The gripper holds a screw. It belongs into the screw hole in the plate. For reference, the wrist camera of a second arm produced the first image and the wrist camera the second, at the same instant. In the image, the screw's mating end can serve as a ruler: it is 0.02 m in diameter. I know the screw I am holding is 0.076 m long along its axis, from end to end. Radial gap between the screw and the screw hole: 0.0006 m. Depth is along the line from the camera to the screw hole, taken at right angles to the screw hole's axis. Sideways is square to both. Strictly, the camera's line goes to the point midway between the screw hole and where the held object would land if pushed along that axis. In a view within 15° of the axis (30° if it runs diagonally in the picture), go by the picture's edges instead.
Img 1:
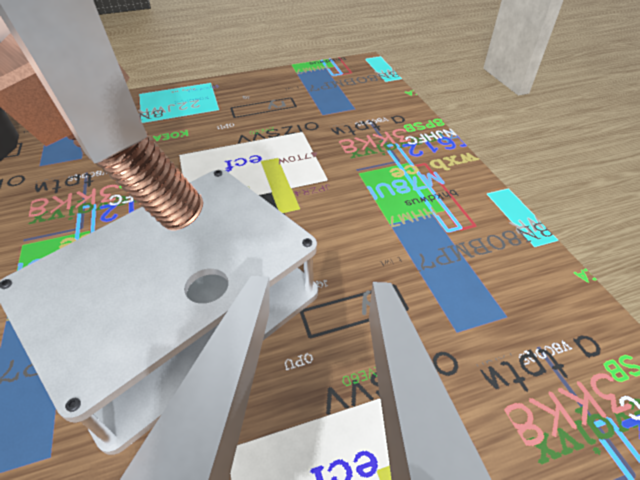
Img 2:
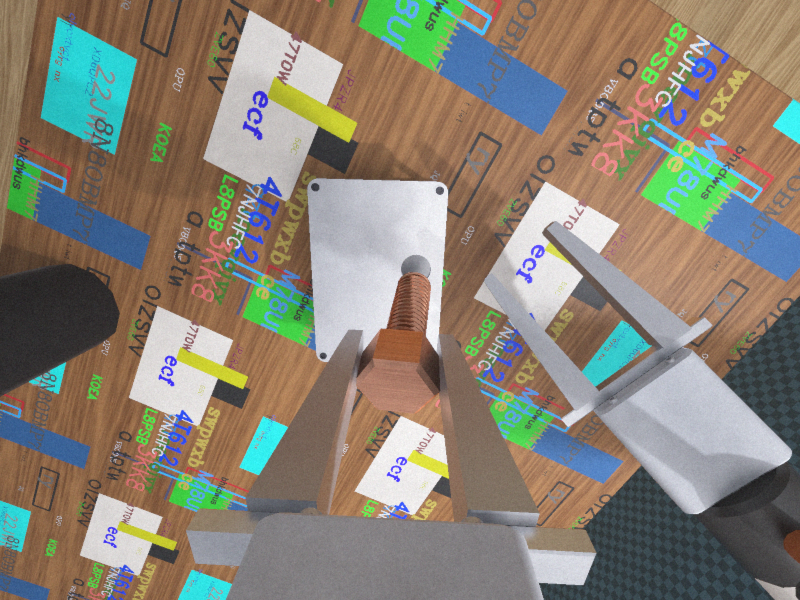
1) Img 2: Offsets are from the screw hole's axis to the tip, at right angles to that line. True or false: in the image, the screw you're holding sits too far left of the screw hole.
True

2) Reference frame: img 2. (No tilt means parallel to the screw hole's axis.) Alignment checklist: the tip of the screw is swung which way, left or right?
right

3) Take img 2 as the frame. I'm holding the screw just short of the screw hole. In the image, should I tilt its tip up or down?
Down

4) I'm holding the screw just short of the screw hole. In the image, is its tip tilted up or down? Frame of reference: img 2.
Up

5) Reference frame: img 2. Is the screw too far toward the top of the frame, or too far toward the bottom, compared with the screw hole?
Too far toward the top
